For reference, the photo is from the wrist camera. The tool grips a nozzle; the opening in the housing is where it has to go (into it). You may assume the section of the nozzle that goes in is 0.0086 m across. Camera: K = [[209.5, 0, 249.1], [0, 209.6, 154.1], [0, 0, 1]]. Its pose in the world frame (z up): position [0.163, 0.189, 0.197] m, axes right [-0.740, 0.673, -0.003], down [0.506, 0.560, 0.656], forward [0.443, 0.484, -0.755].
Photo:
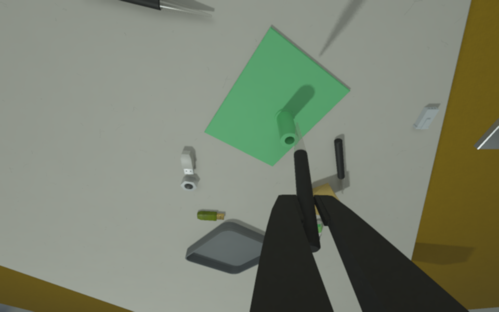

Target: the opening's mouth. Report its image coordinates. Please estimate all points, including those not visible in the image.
(289, 140)
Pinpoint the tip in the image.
(297, 123)
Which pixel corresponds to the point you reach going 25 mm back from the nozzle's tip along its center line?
(299, 142)
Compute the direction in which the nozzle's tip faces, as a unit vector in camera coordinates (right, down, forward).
[0.11, -0.67, 0.74]
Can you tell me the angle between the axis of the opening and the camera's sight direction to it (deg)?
38 degrees
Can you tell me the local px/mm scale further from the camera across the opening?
0.8
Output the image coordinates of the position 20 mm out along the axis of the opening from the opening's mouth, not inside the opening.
(293, 154)
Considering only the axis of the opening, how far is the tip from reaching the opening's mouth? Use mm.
9 mm
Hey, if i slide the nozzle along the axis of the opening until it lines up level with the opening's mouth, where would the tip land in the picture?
(295, 117)
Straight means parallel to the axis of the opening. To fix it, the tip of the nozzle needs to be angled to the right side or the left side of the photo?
It needs to be angled to the left side.
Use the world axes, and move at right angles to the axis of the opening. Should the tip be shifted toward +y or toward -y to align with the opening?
+y
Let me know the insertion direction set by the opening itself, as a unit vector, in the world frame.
[0.00, 0.00, -1.00]
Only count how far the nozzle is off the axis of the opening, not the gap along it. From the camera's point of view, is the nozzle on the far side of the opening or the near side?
The near side
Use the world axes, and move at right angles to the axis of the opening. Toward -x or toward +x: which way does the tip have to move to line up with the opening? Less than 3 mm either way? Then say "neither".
+x
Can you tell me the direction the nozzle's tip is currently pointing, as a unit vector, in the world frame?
[-0.09, 0.06, -0.99]
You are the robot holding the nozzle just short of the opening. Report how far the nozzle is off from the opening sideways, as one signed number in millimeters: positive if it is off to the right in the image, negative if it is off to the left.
+10 mm
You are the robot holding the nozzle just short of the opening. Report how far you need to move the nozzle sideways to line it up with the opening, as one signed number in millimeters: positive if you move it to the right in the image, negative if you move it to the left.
-10 mm
